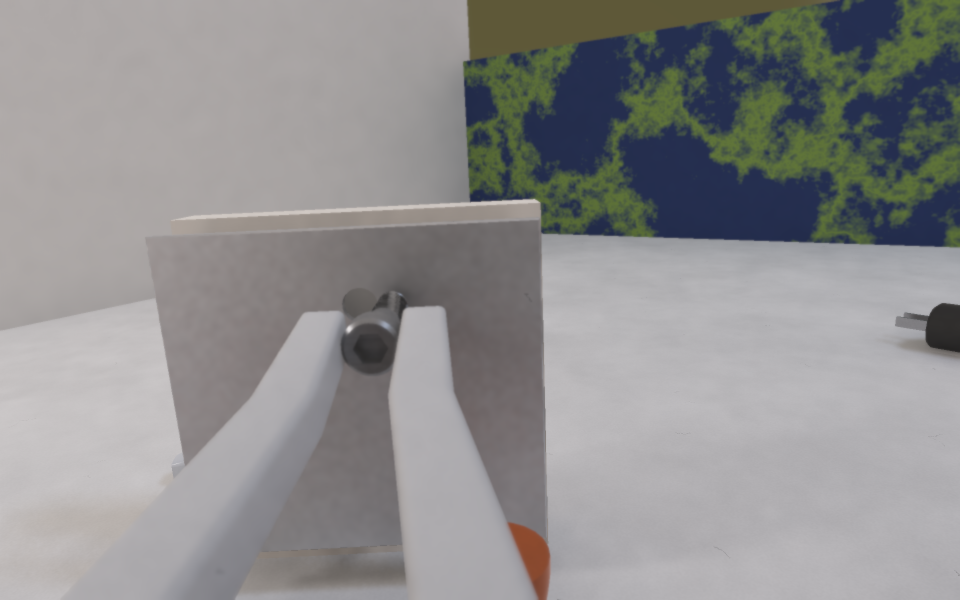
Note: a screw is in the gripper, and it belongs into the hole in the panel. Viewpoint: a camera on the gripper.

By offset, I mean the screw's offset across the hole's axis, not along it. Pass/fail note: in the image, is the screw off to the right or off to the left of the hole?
Off to the right
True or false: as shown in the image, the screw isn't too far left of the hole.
True
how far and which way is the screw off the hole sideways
9 mm right
